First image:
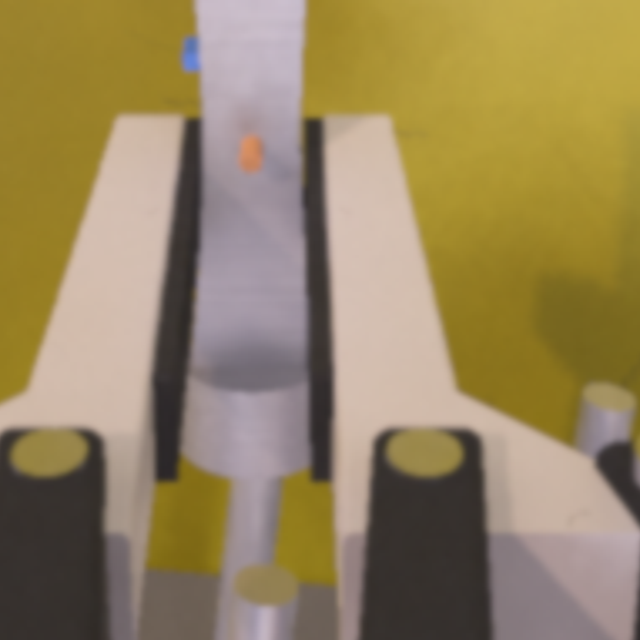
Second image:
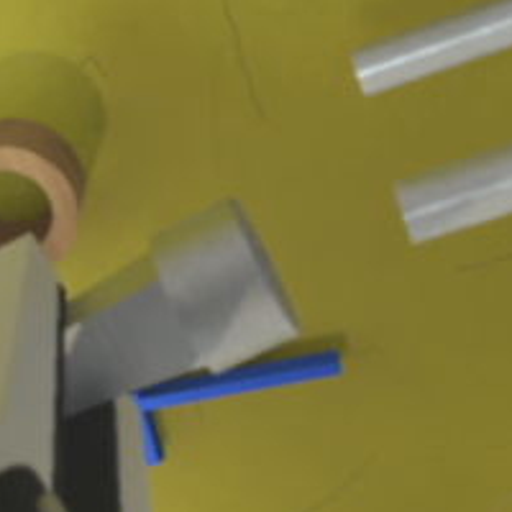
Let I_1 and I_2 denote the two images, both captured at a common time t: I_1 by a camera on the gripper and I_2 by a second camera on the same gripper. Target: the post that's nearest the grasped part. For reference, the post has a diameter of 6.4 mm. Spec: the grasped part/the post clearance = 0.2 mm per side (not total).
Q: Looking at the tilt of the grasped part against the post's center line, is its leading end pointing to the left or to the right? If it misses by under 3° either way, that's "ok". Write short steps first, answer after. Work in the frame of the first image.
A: Leading end at (254, 427)
30 mm back along its center line: (252, 147)
If it were straight, that would be at (287, 135)
The difference has a component of 32.6 px to the left
At about 11.1 px/mm, that's 32.6 / 11.1 = 2.9 mm
Its tail end leans asin(2.9 / 30) = 6° that way, so its leading end points to the right
=> Right

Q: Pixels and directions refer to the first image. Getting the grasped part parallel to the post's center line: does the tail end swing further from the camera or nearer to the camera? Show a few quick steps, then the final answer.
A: Leading end at (254, 427)
30 mm back along its center line: (252, 147)
If it were straight, that would be at (287, 135)
The difference has a component of 12.8 px nearer to the camera
At about 4.09 px/mm, that's 12.8 / 4.09 = 3.1 mm
Its tail end leans asin(3.1 / 30) = 6° that way, so its leading end points further from the camera
=> Further

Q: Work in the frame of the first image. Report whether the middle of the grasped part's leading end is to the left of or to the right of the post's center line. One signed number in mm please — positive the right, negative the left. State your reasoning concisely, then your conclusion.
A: Leading end at (254, 427), post at (265, 584)
Gap along the axis ≈ 14.6 mm
Pushed straight on, it lands at (240, 558)
Its miss has a component of 28.5 px to the left
Scale that way ≈ 10.29 px/mm
Offset = 28.5 / 10.29 = 2.8 mm
=> -2.8

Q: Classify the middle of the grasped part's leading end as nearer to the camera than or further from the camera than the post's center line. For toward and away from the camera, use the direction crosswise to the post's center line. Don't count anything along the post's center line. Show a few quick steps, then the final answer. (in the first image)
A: The first image: leading end at (254, 427), post at (265, 584)
The second image: leading end at (267, 263), post at (402, 213)
Let g be the gap along the axis, d the offset away from the first image's camera, and s the offset to the right in the first image
s ≈ -2.8 mm
In the first image it looks 13.8 mm out along the axis: 0.8 g + 0.59 d + 0.01 s = 13.8
In the second image it looks 14.5 mm out along the axis: 1.0 g - 0.01 d + 0.01 s = 14.5
Solving: g = 14.6 mm, d = 3.7 mm
=> Further
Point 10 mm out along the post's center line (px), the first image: (276, 494)
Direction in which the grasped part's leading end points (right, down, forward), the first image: [0.00, 0.93, 0.36]
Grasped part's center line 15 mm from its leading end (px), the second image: (138, 325)
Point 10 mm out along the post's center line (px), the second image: (303, 244)
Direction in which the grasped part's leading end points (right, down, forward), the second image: [0.88, -0.45, -0.17]
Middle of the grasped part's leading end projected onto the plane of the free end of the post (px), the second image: (404, 219)
